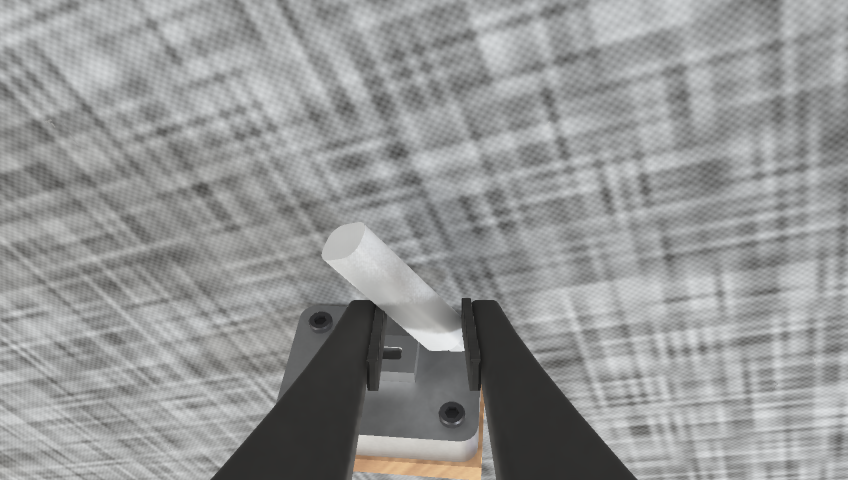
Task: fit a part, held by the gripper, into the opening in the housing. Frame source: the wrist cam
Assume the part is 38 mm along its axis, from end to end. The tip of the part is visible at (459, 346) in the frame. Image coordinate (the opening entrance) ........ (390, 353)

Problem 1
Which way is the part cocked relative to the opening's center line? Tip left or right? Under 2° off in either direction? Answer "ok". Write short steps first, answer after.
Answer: Tip at (459, 346)
30 mm back along its center line: (372, 267)
If it were straight, that would be at (457, 249)
The difference has a component of 86.1 px left
At about 5.45 px/mm, that's 86.1 / 5.45 = 15.8 mm
Its back end leans asin(15.8 / 30) = 32° that way, so its tip points right
Answer: right
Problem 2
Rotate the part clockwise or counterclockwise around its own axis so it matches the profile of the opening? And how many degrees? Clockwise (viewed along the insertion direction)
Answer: counterclockwise, 15°
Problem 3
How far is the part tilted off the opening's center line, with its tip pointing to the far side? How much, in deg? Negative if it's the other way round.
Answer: -3
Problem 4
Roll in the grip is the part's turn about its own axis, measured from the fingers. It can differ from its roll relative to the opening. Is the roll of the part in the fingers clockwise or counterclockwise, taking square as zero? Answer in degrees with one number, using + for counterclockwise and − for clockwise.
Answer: -21
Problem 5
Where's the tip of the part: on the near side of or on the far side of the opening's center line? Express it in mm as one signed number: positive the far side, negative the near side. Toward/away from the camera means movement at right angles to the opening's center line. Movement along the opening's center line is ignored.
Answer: -2.4
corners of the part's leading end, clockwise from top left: (452, 341), (468, 341), (465, 351), (449, 351)
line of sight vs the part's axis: 46°
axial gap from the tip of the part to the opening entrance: 3.6 mm
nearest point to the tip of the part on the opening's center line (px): (388, 343)
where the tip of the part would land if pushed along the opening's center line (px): (459, 356)
